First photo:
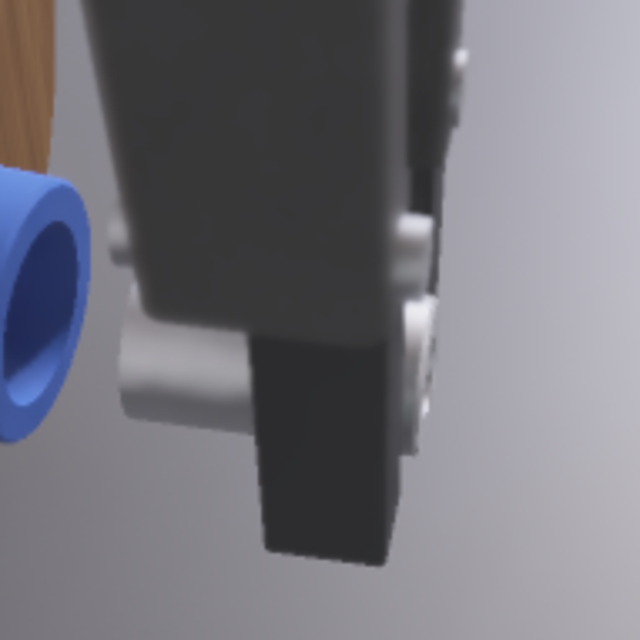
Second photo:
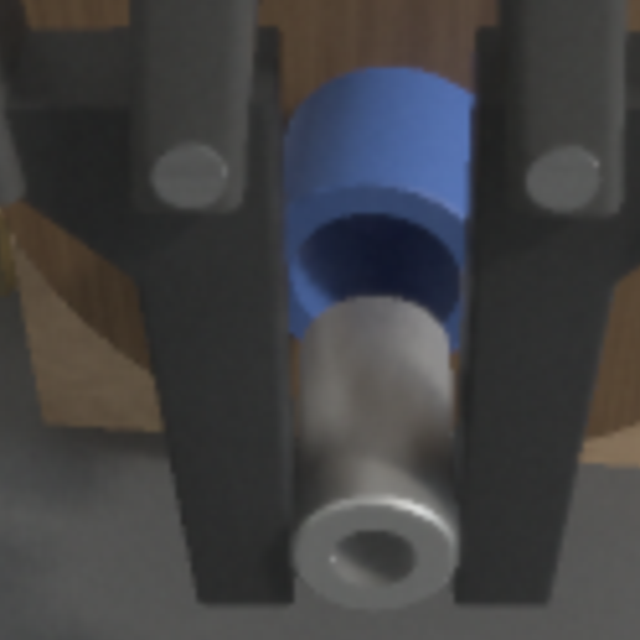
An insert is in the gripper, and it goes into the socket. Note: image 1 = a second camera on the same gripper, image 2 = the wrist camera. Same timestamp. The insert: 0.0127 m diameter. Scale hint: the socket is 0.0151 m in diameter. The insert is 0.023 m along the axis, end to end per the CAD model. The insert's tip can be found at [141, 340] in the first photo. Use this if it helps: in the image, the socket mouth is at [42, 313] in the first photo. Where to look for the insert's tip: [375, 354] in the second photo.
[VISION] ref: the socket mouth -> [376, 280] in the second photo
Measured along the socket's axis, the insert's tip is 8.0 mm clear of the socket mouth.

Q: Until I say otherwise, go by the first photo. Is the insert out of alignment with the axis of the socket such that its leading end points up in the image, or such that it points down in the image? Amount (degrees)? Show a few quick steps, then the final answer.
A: Leading end at [141, 340]
20 mm back along its center line: [388, 371]
If it were straight, that would be at [382, 393]
The difference has a component of 22.5 px up in the image
At about 12.71 px/mm, that's 22.5 / 12.71 = 1.8 mm
Its rear end leans asin(1.8 / 20) = 5° that way, so its leading end points down in the image
So: Down, 5 deg

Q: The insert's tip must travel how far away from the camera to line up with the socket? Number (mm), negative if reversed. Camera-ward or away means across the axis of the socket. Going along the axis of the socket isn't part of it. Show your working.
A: The first photo: leading end at [141, 340], socket at [42, 313]
The second photo: leading end at [375, 354], socket at [376, 280]
Let g be the gap along the axis, d the offset away from the first photo's camera, and s the offset downward in the first photo
s ≈ 0.4 mm
In the first photo it looks 8.1 mm out along the axis: 0.94 g + 0.34 d = 8.1
In the second photo it looks 0.8 mm across the axis (right is positive): 0.75 d - 0.66 s = 0.8
Solving: g = 8.1 mm, d = 1.4 mm
So: -1.4
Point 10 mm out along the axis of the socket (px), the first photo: [160, 339]
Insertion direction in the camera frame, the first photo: [-0.97, -0.21, 0.14]
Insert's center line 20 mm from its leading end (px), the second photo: [374, 527]
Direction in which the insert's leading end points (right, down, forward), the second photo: [-0.01, -0.73, 0.68]
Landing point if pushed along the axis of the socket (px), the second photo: [384, 292]
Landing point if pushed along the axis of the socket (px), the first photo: [47, 319]
